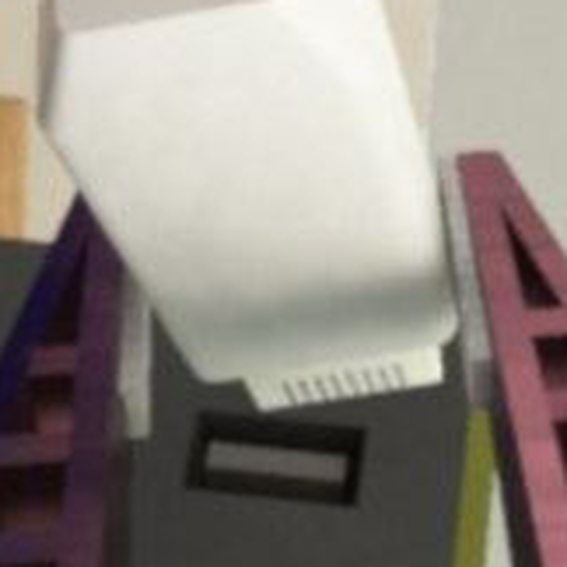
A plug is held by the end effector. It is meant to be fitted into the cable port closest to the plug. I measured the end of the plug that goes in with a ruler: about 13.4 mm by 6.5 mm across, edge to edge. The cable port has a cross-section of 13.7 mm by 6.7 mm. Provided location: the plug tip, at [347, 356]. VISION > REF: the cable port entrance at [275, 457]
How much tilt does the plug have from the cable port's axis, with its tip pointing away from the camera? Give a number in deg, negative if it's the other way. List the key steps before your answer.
Tip at [347, 356]
30 mm back along its center line: [247, 133]
If it were straight, that would be at [342, 141]
The difference has a component of 19.6 px away from the camera
At about 14.54 px/mm, that's 19.6 / 14.54 = 1.3 mm
Its back end leans asin(1.3 / 30) = 2° that way, so its tip points toward the camera
=> -2

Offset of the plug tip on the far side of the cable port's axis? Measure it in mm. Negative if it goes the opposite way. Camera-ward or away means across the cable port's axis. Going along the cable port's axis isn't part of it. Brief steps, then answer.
Tip at [347, 356], cable port at [275, 457]
Gap along the axis ≈ 12.3 mm
Pushed straight in, it lands at [349, 422]
Its miss has a component of 29.6 px away from the camera
Scale that way ≈ 11.87 px/mm
Offset = 29.6 / 11.87 = 2.5 mm
=> 2.5

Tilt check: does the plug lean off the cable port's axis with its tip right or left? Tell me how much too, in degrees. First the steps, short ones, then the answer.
Tip at [347, 356]
30 mm back along its center line: [247, 133]
If it were straight, that would be at [342, 141]
The difference has a component of 94.3 px left
At about 17.14 px/mm, that's 94.3 / 17.14 = 5.5 mm
Its back end leans asin(5.5 / 30) = 11° that way, so its tip points right
=> Right, 11 deg

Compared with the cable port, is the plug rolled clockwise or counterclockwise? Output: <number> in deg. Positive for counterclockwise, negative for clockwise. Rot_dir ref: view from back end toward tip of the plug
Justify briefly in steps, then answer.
Across its tip, its midline runs from [258, 371] to [438, 342]
Matched to the cable port, that would run from [259, 354] to [438, 359]
So it's rolled about 12° counterclockwise
=> 12
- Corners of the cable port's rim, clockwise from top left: [196, 408], [367, 427], [356, 508], [181, 488]
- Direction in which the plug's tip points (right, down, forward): [0.15, 0.51, 0.85]
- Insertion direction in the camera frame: [-0.03, 0.49, 0.87]
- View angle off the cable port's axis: 22 deg
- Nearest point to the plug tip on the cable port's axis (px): [267, 394]
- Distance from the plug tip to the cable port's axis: 6.5 mm
